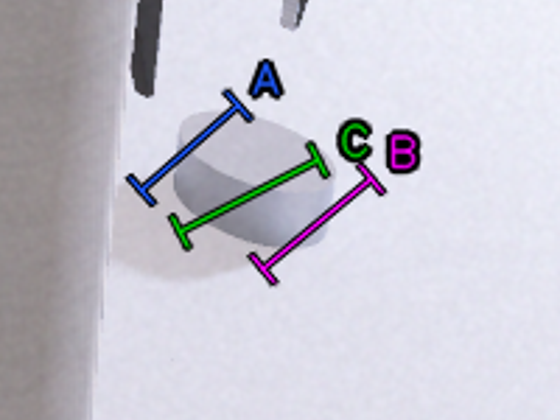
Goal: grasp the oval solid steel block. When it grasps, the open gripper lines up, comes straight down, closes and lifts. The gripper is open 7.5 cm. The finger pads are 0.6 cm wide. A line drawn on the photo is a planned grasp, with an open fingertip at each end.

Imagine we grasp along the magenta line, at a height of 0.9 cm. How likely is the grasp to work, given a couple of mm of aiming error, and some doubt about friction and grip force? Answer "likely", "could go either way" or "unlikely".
unlikely
